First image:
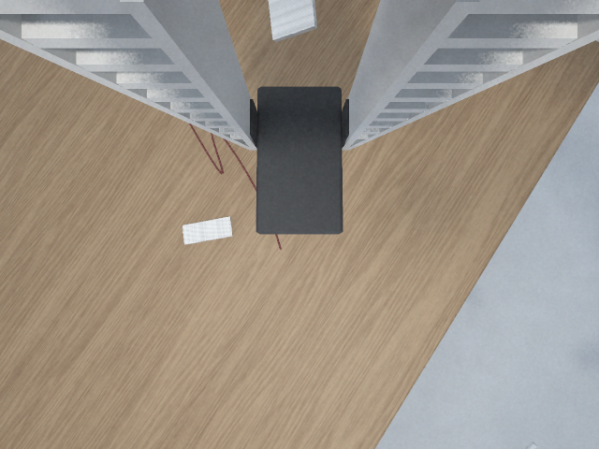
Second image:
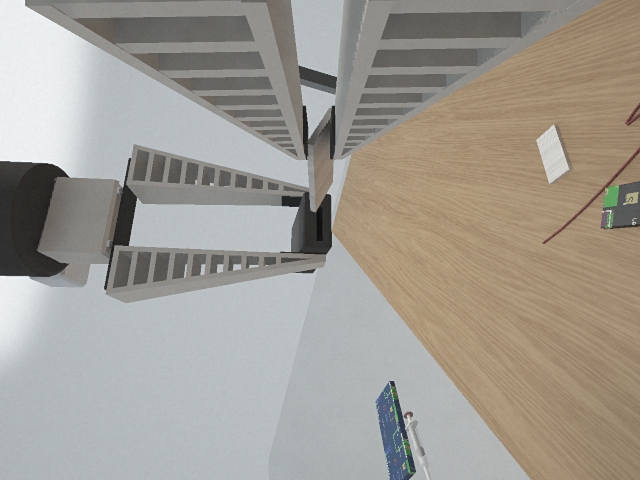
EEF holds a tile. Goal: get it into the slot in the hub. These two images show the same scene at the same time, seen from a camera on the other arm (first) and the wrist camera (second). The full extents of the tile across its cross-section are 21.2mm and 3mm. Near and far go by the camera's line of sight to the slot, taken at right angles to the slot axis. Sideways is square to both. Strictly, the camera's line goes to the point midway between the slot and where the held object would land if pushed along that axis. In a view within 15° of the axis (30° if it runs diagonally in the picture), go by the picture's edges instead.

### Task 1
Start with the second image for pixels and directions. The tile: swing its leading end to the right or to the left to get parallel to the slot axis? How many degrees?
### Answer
left, 13 deg

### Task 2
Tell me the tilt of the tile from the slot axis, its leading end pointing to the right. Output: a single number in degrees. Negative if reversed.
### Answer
13

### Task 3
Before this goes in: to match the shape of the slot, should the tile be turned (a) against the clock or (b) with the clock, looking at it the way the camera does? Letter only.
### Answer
a

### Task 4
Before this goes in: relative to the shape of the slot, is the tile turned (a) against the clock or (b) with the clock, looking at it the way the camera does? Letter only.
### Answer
b

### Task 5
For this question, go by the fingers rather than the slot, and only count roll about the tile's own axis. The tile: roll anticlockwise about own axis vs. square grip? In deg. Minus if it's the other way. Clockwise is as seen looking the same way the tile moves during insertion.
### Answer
-27

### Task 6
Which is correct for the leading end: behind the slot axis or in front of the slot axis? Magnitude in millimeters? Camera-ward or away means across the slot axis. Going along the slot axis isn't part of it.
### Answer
behind, 3.0 mm

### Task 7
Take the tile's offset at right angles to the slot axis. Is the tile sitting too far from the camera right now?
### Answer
Yes
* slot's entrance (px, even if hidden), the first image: (305, 96)
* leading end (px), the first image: (294, 34)
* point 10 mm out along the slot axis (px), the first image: (305, 75)
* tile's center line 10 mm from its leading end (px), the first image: (292, 11)
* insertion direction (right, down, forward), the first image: [0.00, 1.00, -0.09]
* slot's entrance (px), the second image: (319, 223)
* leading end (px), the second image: (321, 196)
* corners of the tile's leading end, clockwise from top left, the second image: (327, 180), (332, 182), (315, 212), (310, 210)
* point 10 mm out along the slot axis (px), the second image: (322, 217)
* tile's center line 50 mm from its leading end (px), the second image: (321, 132)
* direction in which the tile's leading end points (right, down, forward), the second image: [0.01, 0.43, 0.90]
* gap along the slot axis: 27.2 mm
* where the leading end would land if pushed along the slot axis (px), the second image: (313, 215)
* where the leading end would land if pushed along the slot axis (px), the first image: (294, 92)

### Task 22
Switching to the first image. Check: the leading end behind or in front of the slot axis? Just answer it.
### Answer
in front

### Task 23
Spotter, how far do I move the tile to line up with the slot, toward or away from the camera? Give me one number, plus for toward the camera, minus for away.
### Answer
-4.0 mm

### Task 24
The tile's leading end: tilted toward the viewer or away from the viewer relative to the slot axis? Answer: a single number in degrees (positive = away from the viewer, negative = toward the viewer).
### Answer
11
